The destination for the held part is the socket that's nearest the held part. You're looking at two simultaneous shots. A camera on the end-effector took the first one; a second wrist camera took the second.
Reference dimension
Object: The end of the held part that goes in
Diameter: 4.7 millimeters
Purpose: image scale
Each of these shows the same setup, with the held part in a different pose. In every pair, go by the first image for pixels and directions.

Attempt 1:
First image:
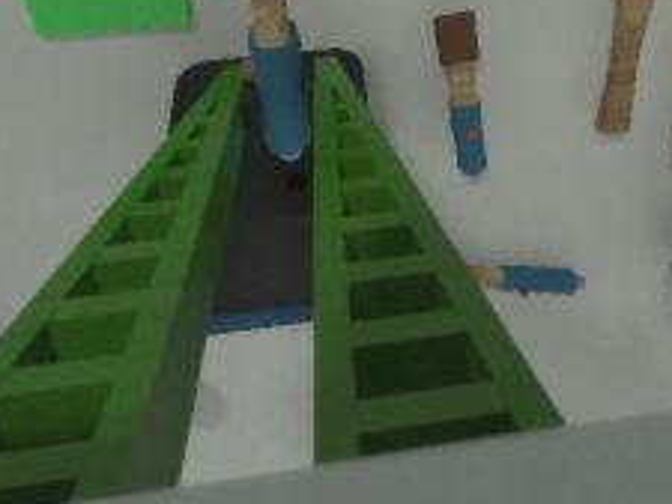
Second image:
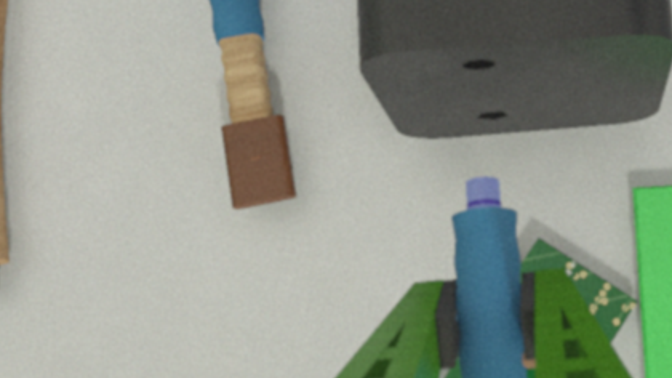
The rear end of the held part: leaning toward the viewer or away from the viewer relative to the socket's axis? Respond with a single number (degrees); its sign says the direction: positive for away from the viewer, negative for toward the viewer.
-4
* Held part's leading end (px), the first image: (290, 151)
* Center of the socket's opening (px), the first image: (298, 181)
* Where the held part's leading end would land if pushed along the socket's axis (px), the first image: (299, 212)
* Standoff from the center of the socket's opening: 19.4 mm

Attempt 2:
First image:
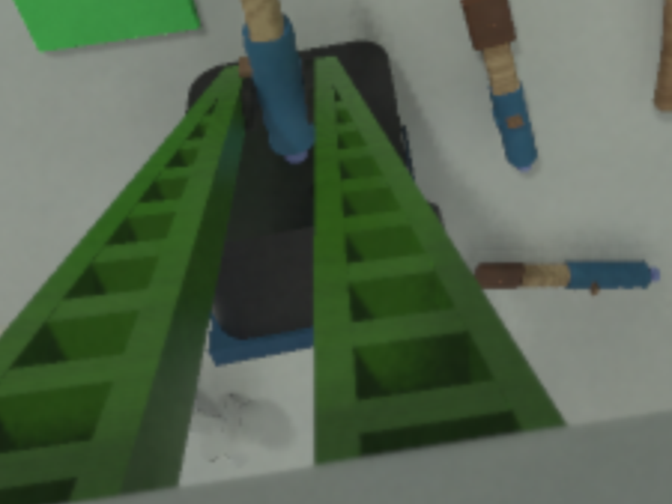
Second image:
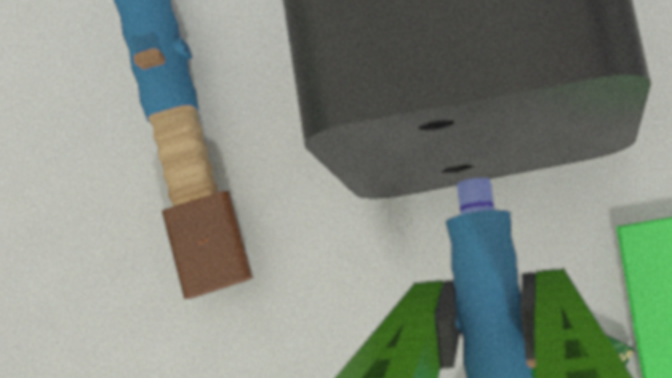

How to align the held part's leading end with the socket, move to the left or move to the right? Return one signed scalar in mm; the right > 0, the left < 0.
2.7

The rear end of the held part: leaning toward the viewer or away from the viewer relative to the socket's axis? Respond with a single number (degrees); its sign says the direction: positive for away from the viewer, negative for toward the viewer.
-2
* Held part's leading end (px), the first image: (296, 153)
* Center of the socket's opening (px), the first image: (321, 188)
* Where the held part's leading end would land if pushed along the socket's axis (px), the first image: (304, 179)
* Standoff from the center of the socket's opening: 8.1 mm

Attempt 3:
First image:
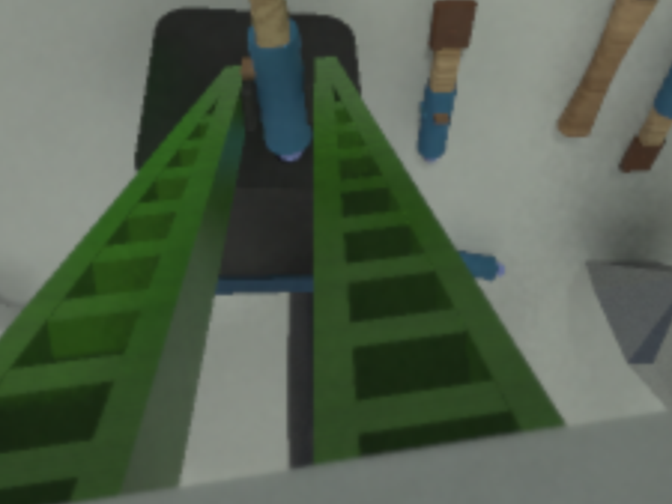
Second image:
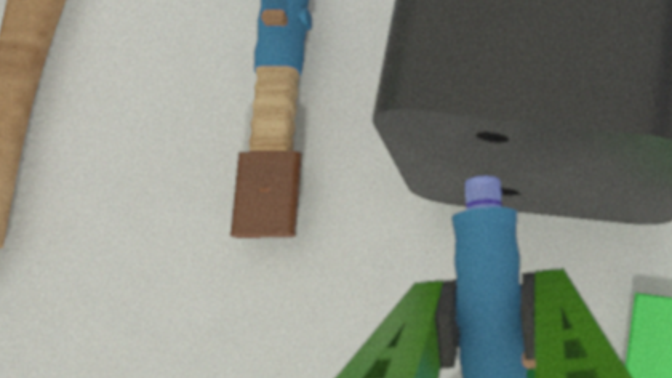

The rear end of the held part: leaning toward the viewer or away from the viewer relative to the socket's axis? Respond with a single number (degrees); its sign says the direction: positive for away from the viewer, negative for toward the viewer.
-1
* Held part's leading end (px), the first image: (290, 151)
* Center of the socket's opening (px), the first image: (286, 153)
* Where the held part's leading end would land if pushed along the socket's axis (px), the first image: (286, 175)
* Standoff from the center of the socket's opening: 8.3 mm

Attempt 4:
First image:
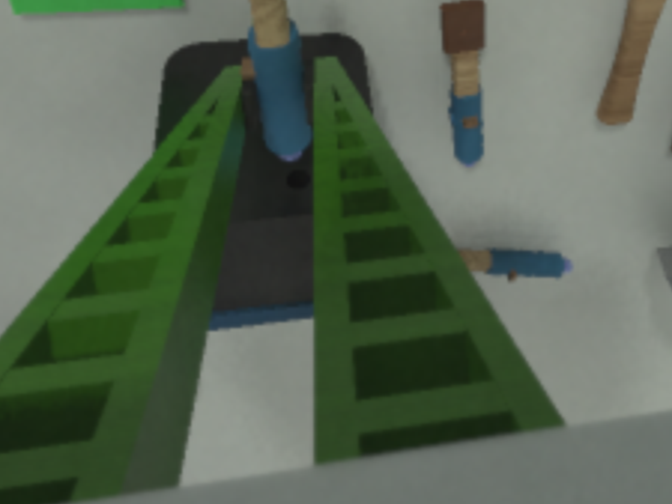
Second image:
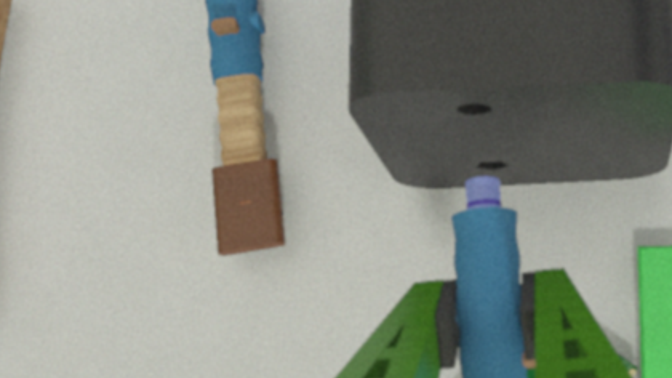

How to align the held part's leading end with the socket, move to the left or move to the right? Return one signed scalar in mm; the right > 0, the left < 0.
1.1

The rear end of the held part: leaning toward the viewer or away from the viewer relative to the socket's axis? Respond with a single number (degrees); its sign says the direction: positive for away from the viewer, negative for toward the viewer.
0
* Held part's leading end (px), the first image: (290, 151)
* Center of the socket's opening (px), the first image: (298, 179)
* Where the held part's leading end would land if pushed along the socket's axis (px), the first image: (293, 183)
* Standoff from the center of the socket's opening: 10.9 mm

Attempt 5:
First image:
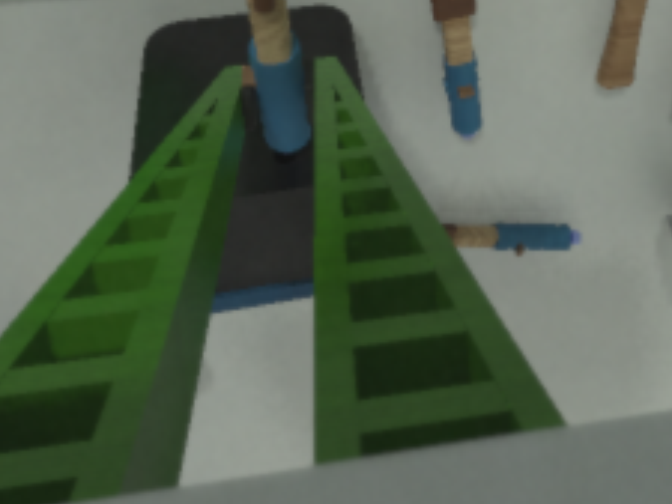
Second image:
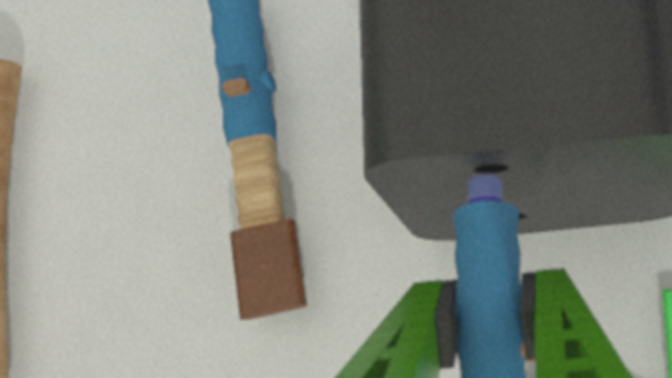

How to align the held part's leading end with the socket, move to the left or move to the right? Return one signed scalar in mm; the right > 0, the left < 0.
-1.2

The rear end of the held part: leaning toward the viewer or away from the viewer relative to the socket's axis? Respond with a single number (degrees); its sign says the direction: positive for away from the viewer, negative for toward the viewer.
-8
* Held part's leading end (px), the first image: (290, 143)
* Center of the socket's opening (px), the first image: (285, 153)
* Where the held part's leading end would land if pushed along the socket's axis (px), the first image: (290, 148)
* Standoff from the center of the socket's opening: 1.4 mm

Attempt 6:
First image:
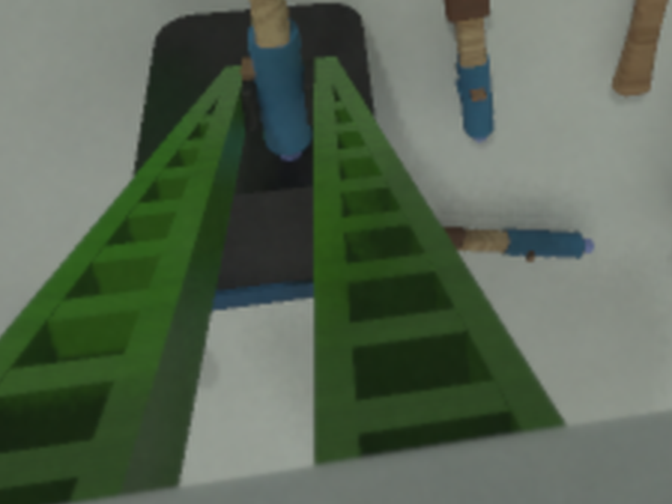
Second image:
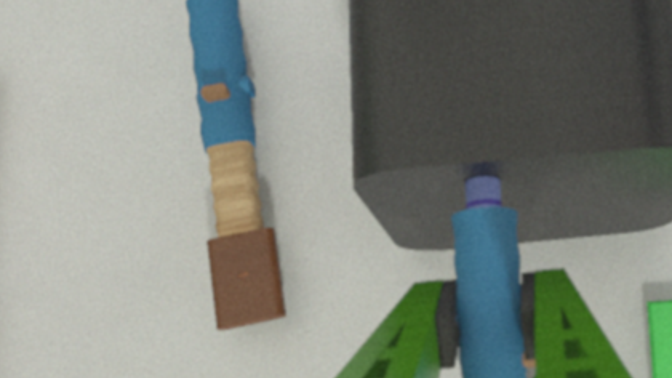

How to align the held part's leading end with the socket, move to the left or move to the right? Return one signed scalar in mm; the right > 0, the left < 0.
0.0

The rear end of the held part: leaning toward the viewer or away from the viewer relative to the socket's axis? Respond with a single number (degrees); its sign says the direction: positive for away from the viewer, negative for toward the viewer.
0
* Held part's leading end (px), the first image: (290, 151)
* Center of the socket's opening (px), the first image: (290, 151)
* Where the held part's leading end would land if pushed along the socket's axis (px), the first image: (290, 151)
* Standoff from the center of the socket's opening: 0.1 mm
